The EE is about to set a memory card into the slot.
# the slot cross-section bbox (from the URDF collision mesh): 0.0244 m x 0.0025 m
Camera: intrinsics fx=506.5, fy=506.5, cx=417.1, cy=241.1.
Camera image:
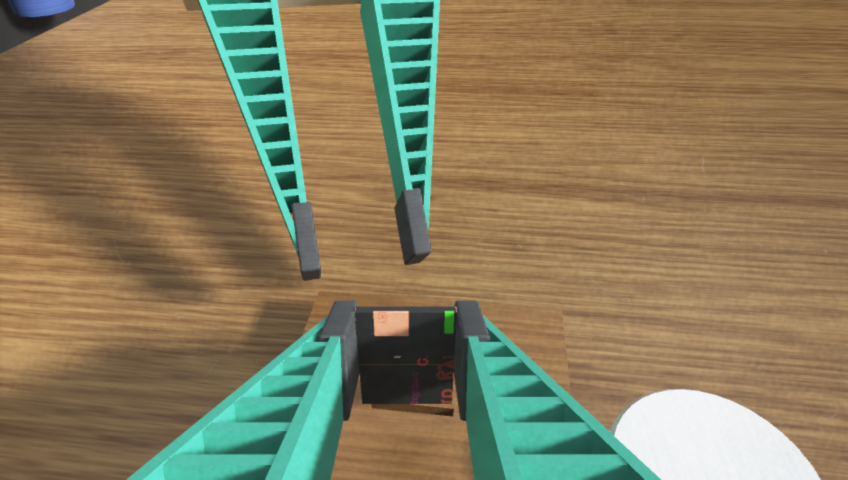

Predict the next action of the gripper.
Swing the memory card's top 2° to the left and 8° toward the viewer, pivoting on its bottom. Roll it 8° clockwise, as seen from its top. Shift the memory card 1.0 mm to the right and 3.9 mm away from the viewer. Then slide it straight in.
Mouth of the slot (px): (411, 408)
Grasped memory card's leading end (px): (407, 401)
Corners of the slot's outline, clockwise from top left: (370, 400), (454, 408), (453, 416), (368, 407)
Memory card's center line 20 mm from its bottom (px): (406, 346)
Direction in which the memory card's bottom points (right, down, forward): [0.00, 0.85, 0.53]
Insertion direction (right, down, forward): [0.03, 0.76, 0.65]
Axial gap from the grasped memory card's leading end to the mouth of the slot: 9.9 mm
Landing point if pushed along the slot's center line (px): (408, 420)
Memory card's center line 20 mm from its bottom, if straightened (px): (403, 355)
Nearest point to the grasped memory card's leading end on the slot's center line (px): (409, 388)
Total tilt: 8°
